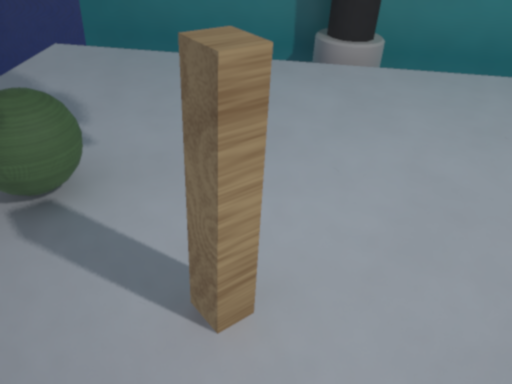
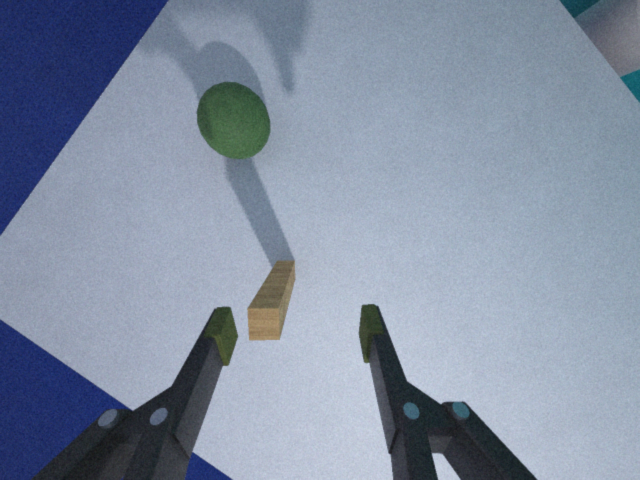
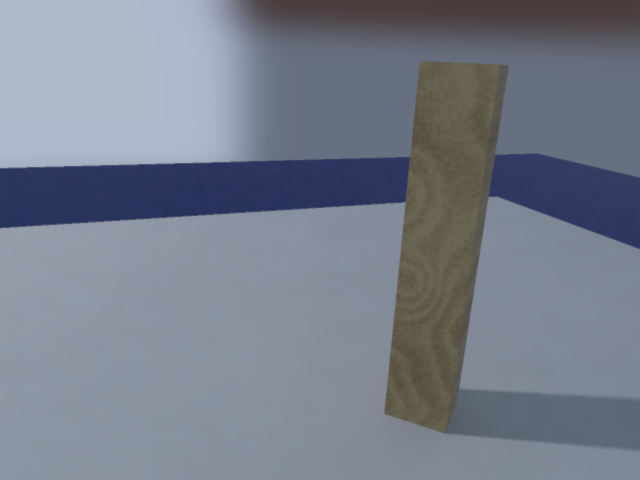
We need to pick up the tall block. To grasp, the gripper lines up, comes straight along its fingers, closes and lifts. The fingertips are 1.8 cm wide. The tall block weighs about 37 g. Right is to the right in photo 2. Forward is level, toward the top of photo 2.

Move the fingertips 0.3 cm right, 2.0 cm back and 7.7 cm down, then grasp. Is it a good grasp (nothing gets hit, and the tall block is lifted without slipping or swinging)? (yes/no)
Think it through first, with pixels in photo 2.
Open fingertips: (271, 297) and (346, 295)
Their height above the table: 9.2 cm
Way in: a finger hits the tall block at (263, 339).
Answer: no

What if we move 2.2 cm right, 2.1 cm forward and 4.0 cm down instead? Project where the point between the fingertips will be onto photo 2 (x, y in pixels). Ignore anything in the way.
(337, 258)

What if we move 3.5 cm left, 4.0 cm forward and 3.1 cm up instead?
(182, 257)

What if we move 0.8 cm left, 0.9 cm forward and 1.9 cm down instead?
(285, 289)

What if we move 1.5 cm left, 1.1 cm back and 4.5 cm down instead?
(281, 302)

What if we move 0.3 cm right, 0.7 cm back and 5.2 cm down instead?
(308, 293)

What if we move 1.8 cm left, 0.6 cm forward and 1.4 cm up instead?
(252, 324)

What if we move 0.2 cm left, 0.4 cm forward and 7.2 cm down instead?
(302, 269)
